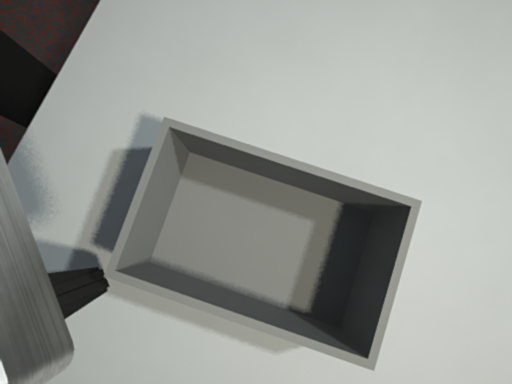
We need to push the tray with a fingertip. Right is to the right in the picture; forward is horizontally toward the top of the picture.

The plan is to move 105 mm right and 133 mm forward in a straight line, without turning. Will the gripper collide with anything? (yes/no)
yes
